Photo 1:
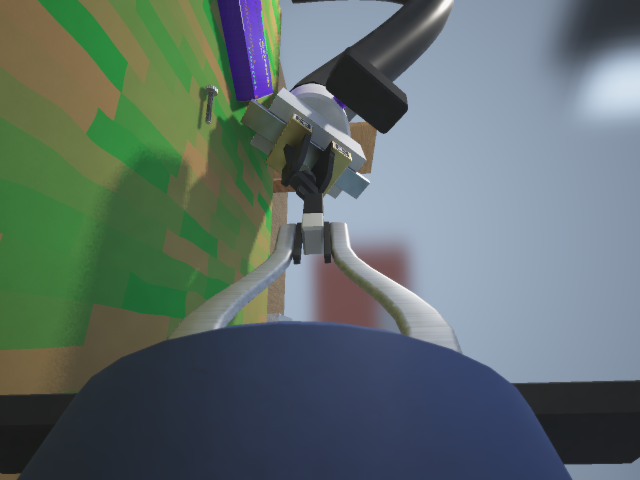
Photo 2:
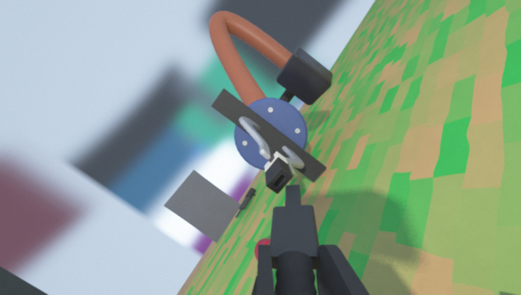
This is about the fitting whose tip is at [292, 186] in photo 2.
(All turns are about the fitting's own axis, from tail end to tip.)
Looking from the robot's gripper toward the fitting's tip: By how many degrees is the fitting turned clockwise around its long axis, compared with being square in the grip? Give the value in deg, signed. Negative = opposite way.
-11.1

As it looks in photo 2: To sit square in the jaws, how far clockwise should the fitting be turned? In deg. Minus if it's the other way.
11.1

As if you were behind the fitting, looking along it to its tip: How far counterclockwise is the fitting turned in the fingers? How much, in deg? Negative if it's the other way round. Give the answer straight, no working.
11.1

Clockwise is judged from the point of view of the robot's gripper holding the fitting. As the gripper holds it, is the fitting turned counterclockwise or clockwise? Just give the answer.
Counterclockwise
